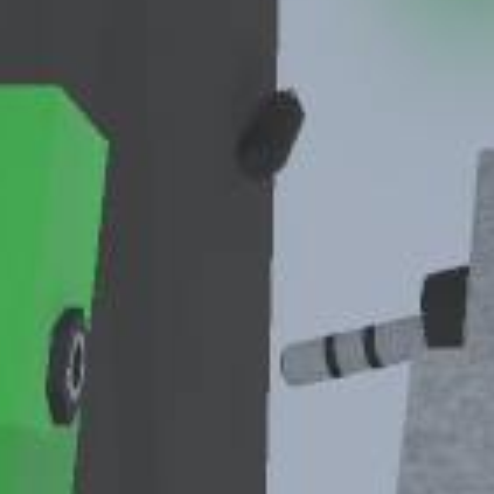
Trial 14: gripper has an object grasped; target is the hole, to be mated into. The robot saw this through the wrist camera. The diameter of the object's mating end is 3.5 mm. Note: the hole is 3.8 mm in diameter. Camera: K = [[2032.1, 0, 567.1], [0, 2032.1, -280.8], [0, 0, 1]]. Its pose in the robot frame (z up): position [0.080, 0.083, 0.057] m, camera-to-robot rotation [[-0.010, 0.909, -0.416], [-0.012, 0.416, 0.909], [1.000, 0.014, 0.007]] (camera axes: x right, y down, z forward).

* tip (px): x=285, y=367
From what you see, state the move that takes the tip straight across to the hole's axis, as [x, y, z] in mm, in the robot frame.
[0.1, 0.0, 0.0]
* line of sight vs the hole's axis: 78°
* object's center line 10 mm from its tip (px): x=396, y=341
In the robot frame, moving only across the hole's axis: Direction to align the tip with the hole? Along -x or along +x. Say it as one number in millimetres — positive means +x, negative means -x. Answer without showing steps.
0.1
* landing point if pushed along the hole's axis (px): x=76, y=364
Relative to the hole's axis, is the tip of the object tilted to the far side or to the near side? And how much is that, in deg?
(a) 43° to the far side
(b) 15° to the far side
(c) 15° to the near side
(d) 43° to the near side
b
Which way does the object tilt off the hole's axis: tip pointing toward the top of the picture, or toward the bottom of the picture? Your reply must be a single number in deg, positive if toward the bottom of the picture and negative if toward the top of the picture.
12
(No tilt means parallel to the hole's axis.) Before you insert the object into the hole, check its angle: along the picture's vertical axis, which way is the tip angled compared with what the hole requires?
Down
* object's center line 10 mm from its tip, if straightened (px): x=404, y=368
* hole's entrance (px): x=76, y=366
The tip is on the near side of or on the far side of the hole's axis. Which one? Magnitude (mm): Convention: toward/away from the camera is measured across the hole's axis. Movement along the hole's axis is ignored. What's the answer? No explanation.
0.0 mm
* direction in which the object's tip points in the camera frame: [-0.95, 0.27, 0.17]
